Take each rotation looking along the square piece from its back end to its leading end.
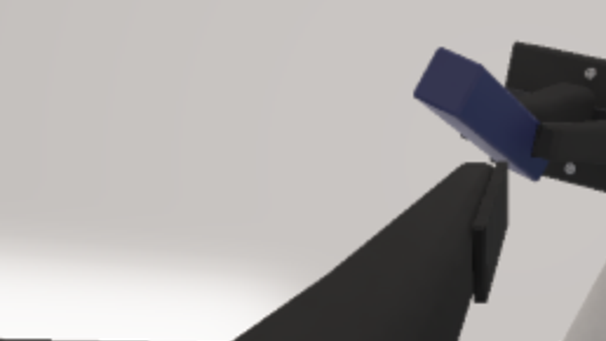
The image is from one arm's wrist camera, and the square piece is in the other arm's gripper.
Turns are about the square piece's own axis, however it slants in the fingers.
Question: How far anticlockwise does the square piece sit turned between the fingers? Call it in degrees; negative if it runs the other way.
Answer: 11

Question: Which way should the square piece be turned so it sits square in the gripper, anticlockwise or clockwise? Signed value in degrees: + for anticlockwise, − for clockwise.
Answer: -11

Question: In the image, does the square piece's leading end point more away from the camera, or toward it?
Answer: Toward
